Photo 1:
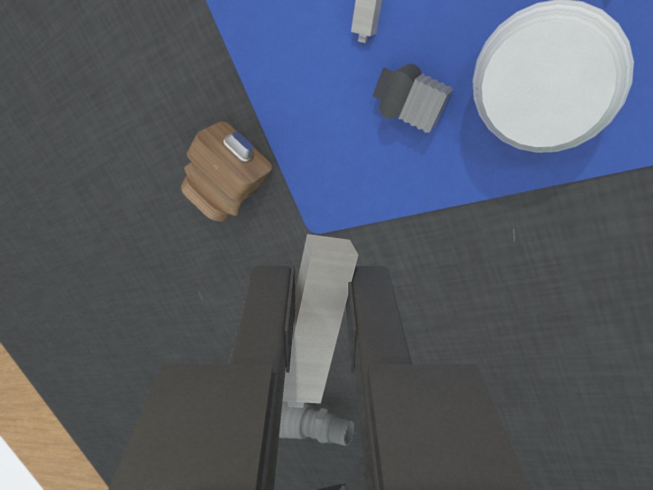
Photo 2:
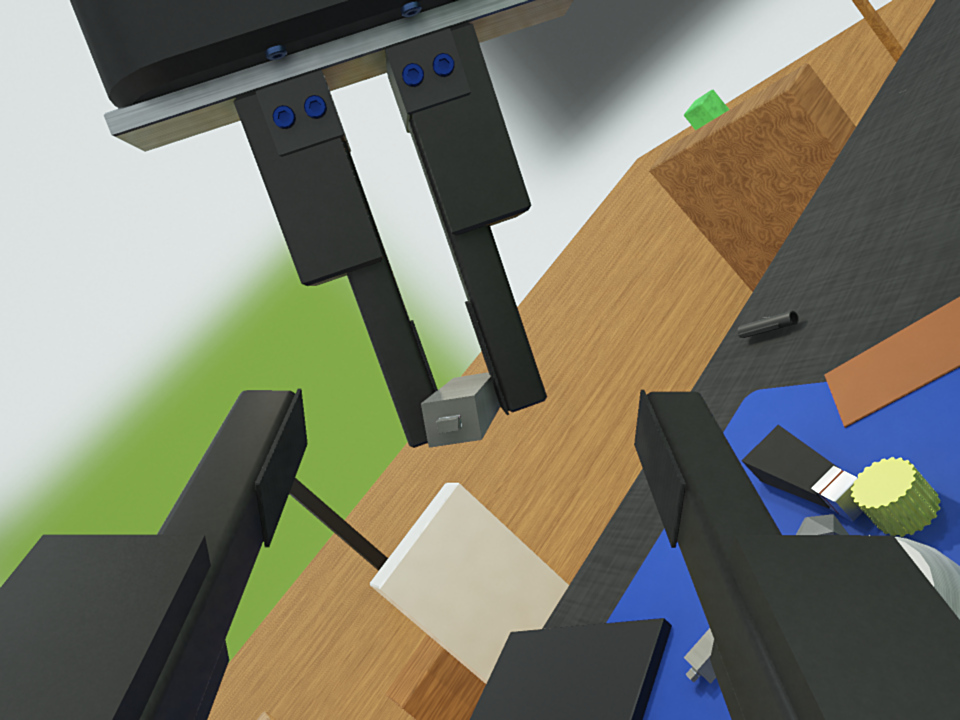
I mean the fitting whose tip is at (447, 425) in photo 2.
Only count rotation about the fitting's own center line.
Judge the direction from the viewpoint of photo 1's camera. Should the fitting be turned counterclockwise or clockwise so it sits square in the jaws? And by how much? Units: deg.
10° clockwise
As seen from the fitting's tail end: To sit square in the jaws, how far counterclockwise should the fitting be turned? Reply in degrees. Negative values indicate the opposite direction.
-10
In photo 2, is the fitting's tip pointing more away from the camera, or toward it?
Toward
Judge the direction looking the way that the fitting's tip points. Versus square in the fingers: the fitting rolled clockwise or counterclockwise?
Counterclockwise
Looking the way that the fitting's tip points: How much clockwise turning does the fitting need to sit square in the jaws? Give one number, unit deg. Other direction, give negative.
10
